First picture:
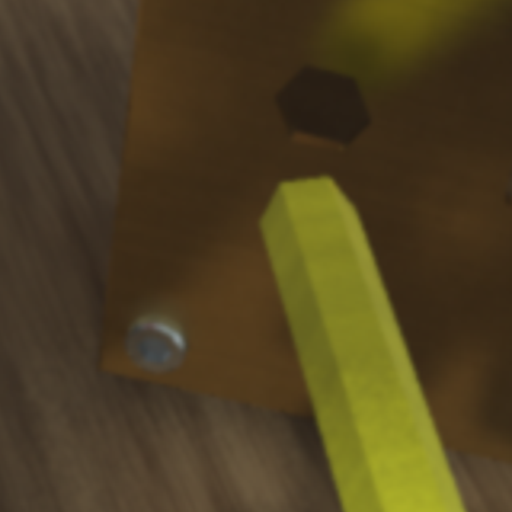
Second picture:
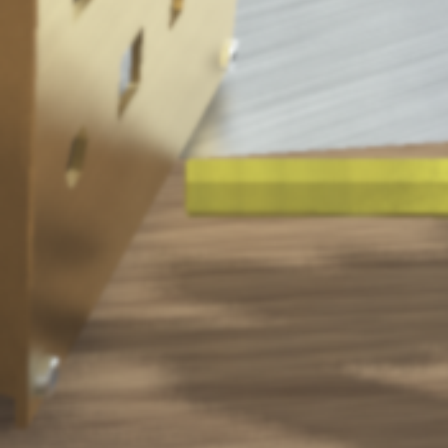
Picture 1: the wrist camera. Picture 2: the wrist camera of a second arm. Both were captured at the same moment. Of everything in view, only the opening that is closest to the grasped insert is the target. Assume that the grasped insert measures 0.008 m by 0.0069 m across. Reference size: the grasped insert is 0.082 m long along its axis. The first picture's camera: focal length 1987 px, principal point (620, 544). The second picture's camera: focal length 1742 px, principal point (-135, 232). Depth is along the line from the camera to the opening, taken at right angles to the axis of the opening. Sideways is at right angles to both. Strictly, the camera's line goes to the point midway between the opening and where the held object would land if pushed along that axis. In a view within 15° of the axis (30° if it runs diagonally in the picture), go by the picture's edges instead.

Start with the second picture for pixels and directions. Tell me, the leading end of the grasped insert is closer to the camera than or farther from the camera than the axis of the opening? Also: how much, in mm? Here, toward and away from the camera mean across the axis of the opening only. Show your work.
The second picture: tip at (185, 188), opening at (77, 156)
The first picture: tip at (306, 213), opening at (323, 109)
Let g be the gap along the axis, d the offset away from the second picture's camera, and s the offset downward in the second picture
s ≈ 1.0 mm
In the second picture it looks 14.5 mm out along the axis: 0.97 g + 0.26 d = 14.5
In the first picture it looks 1.3 mm across the axis (right is positive): 0.87 d - 0.49 s = 1.3
Solving: g = 14.4 mm, d = 2.1 mm
=> Farther, 2.1 mm
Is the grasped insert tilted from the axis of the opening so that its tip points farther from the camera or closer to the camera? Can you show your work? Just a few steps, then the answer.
If it were straight, the grasped insert would be seen about 79° from end-on
It's seen about 92° from end-on
Its tail end leans 92 - 79 = 13° farther from the camera, so its tip points closer to the camera
=> Closer
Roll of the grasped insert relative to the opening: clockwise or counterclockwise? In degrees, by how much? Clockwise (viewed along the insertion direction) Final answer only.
Counterclockwise, 14 deg
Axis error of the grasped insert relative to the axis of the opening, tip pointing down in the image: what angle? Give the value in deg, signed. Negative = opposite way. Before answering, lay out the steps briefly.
Tip at (185, 188)
30 mm back along its center line: (425, 188)
If it were straight, that would be at (422, 240)
The difference has a component of 51.9 px up in the image
At about 8.02 px/mm, that's 51.9 / 8.02 = 6.5 mm
Its tail end leans asin(6.5 / 30) = 13° that way, so its tip points down in the image
=> 13
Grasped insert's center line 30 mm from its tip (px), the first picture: (376, 426)
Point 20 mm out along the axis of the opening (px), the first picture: (286, 224)
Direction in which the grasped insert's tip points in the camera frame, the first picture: [-0.28, -0.64, 0.72]
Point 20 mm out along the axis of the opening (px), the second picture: (226, 189)
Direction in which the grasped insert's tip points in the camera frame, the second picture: [-0.99, 0.00, 0.14]
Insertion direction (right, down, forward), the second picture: [-0.91, -0.22, 0.36]
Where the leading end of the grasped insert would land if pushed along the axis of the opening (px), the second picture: (79, 164)
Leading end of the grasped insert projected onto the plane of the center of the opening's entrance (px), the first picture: (331, 131)
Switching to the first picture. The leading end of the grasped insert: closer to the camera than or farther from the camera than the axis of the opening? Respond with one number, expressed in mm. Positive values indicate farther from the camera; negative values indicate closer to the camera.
1.9
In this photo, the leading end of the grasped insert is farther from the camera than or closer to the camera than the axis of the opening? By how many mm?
Farther, 1.9 mm
